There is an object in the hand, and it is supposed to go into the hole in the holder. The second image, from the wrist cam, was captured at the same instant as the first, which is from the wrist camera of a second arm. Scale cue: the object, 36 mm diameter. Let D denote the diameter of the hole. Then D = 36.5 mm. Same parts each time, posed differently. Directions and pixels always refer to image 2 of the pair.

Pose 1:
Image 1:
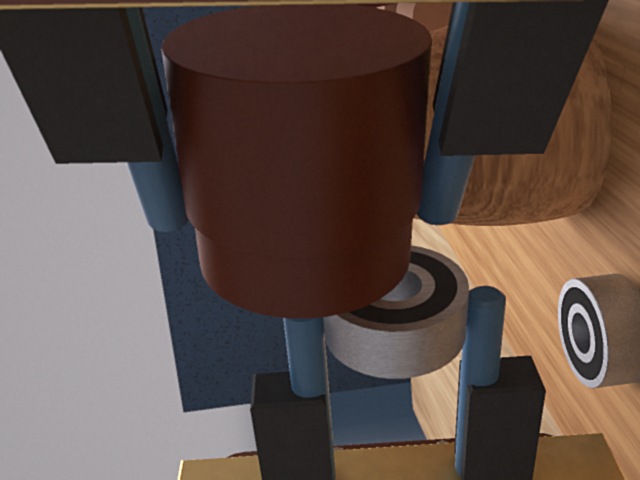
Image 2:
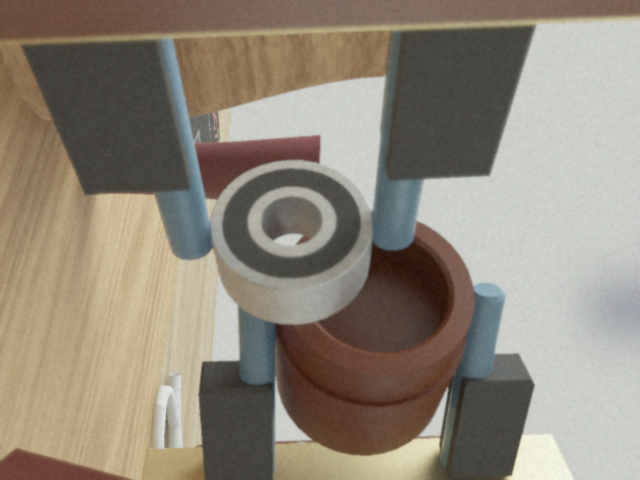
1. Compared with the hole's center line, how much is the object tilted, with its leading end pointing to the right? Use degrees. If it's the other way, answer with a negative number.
+2

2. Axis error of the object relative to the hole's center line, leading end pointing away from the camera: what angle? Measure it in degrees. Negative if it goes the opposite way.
+1

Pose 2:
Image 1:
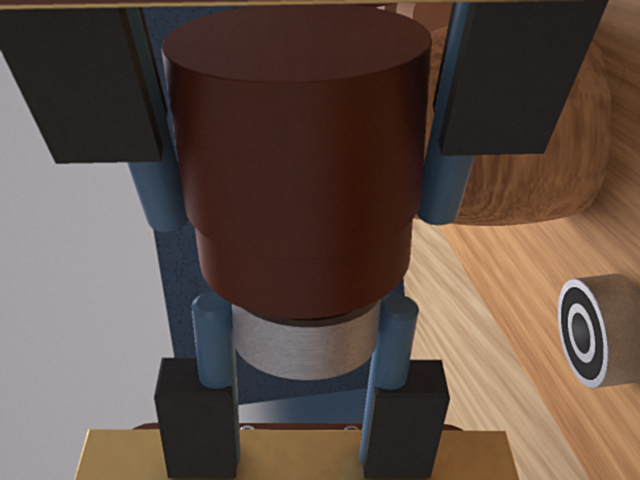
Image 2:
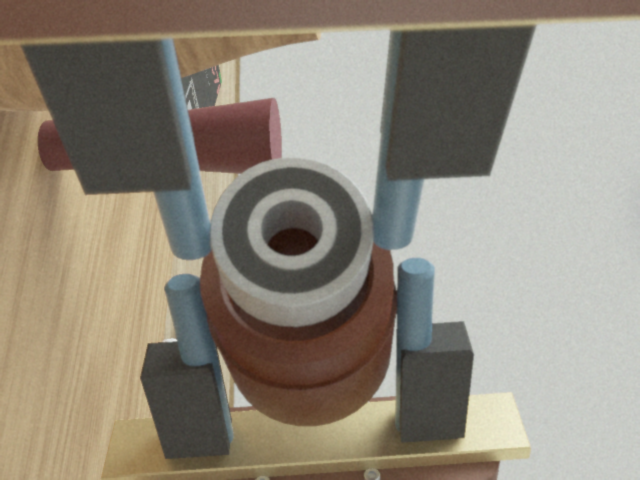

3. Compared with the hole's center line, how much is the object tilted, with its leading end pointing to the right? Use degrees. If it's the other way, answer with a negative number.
-2

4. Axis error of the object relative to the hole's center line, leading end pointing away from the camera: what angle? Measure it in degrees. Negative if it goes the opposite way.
+6

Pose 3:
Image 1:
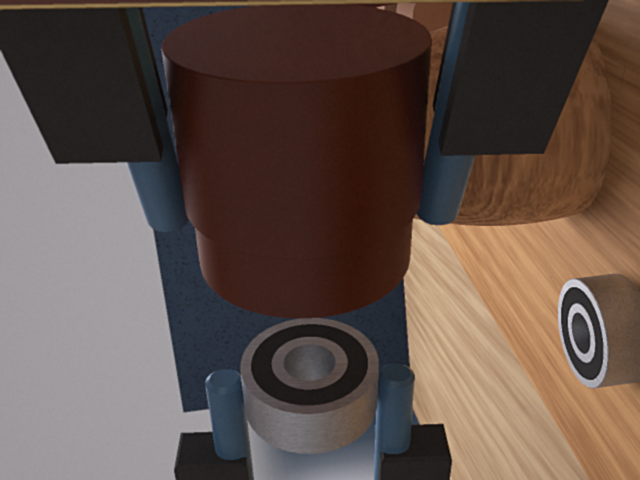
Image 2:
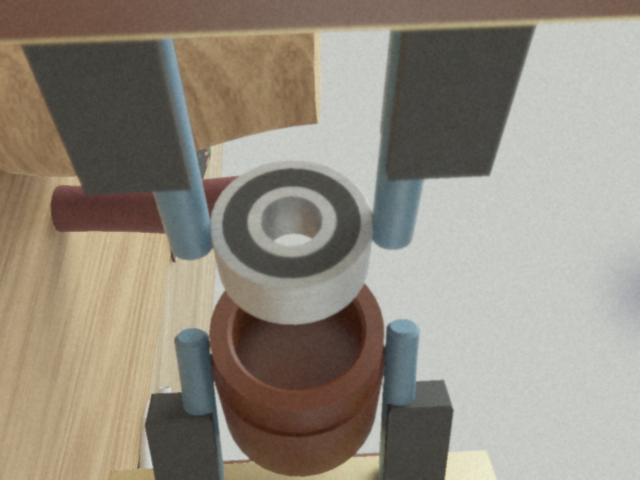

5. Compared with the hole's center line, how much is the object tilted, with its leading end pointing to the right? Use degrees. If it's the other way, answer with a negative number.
0

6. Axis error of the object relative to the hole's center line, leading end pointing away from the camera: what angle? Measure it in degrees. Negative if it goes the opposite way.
0
